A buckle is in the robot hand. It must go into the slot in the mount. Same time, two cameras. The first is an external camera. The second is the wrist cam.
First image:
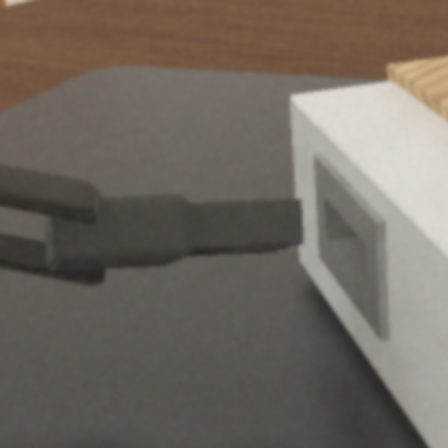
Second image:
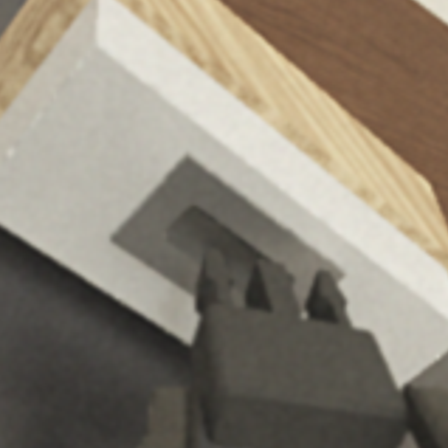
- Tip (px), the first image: (287, 226)
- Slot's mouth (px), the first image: (345, 241)
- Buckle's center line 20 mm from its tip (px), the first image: (176, 231)
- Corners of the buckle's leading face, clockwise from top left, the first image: (272, 211), (301, 197), (304, 243), (275, 252)
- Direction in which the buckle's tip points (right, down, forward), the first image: [0.99, -0.05, 0.16]
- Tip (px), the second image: (263, 279)
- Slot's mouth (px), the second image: (230, 258)
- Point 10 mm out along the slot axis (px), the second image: (235, 290)
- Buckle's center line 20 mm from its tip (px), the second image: (283, 342)
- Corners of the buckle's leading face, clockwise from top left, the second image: (206, 247), (331, 271), (316, 309), (194, 287)
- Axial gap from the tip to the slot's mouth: 11 mm
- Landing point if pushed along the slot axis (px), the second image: (257, 244)
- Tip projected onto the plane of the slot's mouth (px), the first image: (346, 217)
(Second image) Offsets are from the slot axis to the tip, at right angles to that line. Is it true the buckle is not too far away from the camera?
Yes
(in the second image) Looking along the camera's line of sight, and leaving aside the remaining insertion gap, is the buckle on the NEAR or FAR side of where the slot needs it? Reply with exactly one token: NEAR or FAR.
NEAR
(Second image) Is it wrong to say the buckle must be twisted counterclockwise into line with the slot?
Yes
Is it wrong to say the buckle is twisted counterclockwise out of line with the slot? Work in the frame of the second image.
No
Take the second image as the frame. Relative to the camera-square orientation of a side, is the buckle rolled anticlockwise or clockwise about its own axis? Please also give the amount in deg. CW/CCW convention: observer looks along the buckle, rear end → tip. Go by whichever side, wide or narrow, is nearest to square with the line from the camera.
32 degrees clockwise
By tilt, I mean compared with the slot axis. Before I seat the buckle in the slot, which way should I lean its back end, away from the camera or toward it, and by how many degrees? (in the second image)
Away from the camera, by 5 degrees.
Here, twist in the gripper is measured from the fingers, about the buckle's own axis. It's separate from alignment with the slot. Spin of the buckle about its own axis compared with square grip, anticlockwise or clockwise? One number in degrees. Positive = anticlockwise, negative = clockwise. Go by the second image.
-15
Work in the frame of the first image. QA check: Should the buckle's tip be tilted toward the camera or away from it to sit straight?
The tip should be tilted 2° toward the camera.
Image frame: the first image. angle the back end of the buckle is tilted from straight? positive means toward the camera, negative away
+2°
